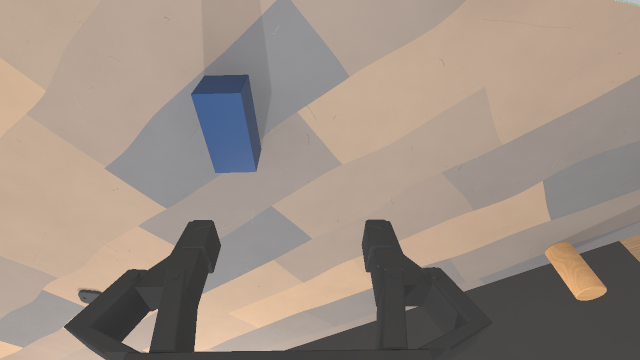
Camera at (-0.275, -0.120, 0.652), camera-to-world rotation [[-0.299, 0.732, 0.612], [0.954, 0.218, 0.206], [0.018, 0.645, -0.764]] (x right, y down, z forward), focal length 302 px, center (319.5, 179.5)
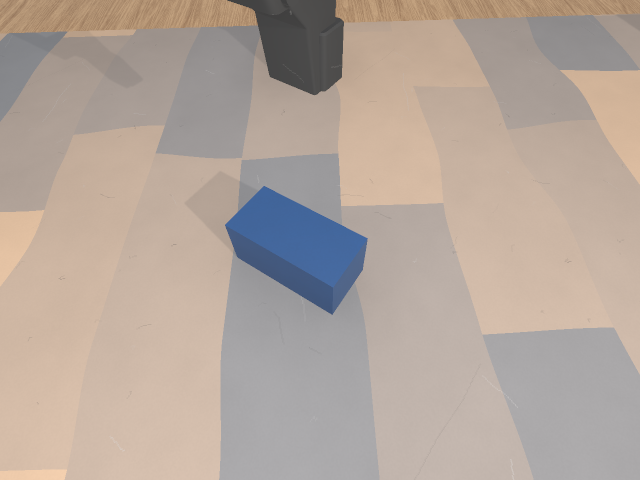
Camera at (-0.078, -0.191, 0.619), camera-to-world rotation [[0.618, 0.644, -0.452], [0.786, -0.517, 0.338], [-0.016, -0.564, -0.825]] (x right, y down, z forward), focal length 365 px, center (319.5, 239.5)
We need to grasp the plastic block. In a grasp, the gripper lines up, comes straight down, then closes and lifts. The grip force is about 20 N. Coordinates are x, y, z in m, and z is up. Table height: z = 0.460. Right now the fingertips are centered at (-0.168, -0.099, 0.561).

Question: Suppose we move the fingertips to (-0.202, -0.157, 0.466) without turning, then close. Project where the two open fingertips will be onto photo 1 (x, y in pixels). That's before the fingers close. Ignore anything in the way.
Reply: (161, 54) and (275, 55)

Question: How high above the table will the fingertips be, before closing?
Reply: 0.006 m

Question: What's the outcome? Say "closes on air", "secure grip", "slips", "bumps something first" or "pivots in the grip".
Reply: closes on air

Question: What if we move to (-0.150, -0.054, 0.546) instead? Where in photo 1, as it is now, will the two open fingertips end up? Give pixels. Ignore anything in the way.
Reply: (302, 246) and (420, 245)

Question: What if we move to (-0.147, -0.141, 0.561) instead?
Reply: (122, 243) and (265, 243)

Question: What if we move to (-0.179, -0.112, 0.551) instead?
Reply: (194, 195) and (342, 195)

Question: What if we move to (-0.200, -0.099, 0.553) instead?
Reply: (229, 170) and (390, 170)

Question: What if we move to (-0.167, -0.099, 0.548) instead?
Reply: (223, 214) and (359, 214)

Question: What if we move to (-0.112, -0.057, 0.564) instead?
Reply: (279, 308) and (392, 307)

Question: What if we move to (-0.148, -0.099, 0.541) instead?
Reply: (222, 228) and (344, 227)
